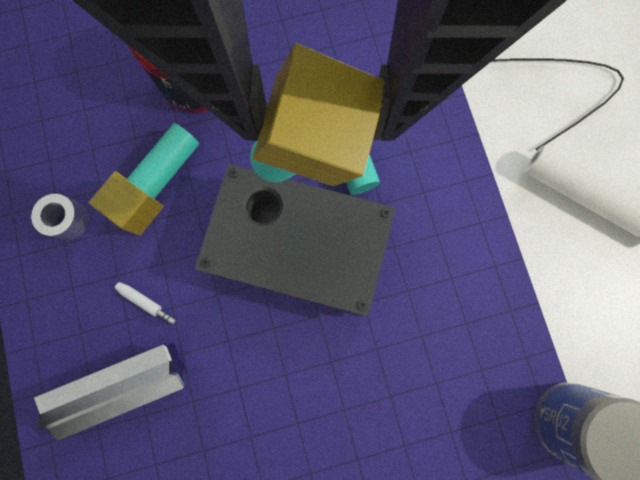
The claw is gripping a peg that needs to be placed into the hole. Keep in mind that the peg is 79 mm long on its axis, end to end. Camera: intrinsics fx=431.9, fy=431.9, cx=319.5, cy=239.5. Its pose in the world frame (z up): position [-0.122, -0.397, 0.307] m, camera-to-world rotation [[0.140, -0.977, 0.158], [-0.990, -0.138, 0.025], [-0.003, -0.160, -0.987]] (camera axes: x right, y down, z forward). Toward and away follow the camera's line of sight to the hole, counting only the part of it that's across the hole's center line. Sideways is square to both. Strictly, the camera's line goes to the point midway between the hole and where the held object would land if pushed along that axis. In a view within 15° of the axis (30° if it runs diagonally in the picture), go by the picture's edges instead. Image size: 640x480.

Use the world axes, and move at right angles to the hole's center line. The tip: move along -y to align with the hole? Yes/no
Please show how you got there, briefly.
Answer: Move right ≈ -15.8 mm, along [0.53, -0.85, 0.00]
Move farther from the camera ≈ 5.0 mm, along [0.85, 0.53, 0.00]
y: -15.8 × -0.85 + 5.0 × 0.53 = 16.1 mm
=> no
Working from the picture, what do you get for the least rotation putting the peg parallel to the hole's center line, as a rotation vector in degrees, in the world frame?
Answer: [-19, 7, 0]
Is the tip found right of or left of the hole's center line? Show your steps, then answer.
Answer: Tip at [274, 158], hole at [262, 205]
Gap along the axis ≈ 83.8 mm
Pushed straight in, it lands at [288, 203]
Its miss has a component of 24.6 px right
Scale that way ≈ 1.55 px/mm
Offset = 24.6 / 1.55 = 15.9 mm
=> right
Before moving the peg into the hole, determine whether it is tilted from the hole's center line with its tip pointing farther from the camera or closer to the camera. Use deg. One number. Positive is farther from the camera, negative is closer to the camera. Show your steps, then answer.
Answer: Tip at [274, 158]
50 mm back along its center line: [303, 133]
If it were straight, that would be at [258, 106]
The difference has a component of 37.7 px closer to the camera
At about 2.78 px/mm, that's 37.7 / 2.78 = 13.6 mm
Its rear end leans asin(13.6 / 50) = 16° that way, so its tip points farther from the camera
=> +16
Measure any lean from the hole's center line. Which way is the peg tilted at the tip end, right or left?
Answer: Left
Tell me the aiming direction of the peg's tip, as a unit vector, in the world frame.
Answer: [0.12, 0.32, -0.94]
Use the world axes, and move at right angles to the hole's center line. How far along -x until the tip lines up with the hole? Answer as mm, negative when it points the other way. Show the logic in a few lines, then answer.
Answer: Move right ≈ -15.8 mm, along [0.53, -0.85, 0.00]
Move farther from the camera ≈ 5.0 mm, along [0.85, 0.53, 0.00]
x: -15.8 × 0.53 + 5.0 × 0.85 = -4.1 mm
=> +4.1
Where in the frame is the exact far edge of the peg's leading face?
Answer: [266, 134]
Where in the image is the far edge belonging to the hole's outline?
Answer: [256, 190]
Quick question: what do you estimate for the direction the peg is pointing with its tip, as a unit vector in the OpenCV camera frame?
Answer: [-0.30, -0.01, 0.95]
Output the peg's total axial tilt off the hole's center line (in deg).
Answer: 20 deg
